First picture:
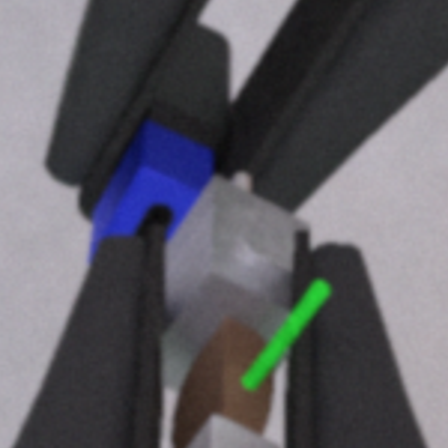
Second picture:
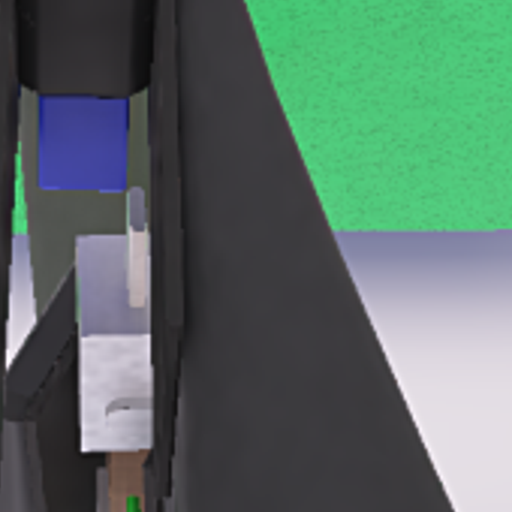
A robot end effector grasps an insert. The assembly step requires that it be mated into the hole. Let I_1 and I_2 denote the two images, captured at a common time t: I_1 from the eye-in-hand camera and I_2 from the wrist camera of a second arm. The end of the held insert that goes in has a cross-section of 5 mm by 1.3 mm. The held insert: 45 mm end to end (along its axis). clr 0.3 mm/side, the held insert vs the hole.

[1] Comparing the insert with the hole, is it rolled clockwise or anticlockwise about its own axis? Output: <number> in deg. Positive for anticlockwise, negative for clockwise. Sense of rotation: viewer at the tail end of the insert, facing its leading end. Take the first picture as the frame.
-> -3
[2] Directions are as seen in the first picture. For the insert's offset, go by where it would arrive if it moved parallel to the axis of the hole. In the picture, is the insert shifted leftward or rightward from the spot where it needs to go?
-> It's shifted rightward.
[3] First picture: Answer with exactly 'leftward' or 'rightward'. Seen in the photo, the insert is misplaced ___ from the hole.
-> rightward
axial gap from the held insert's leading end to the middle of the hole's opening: 0 mm
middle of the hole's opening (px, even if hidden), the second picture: (82, 149)
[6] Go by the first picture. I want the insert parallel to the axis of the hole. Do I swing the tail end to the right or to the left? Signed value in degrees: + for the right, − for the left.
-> 1
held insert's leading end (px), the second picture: (137, 209)
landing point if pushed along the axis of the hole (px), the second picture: (137, 205)
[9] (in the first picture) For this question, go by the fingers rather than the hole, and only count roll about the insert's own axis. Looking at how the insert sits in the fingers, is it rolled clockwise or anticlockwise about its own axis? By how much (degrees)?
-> clockwise, 29°
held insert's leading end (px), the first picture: (230, 195)
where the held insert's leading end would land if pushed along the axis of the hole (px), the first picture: (230, 193)
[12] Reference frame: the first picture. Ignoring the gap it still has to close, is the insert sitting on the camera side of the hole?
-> Yes
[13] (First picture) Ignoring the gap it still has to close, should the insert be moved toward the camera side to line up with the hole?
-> No
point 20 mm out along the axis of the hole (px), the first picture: (139, 366)
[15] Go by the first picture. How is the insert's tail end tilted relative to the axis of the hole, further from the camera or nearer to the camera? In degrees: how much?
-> further, 4°
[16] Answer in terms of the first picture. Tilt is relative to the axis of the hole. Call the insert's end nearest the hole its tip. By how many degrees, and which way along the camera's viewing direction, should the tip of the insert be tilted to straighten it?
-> 4° away from the camera
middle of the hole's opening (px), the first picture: (149, 233)
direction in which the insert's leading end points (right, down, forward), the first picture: [0.03, -0.55, 0.83]
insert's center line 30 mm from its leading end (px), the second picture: (130, 470)
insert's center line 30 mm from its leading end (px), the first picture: (221, 428)
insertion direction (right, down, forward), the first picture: [0.01, -0.49, 0.87]
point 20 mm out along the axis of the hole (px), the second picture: (78, 342)
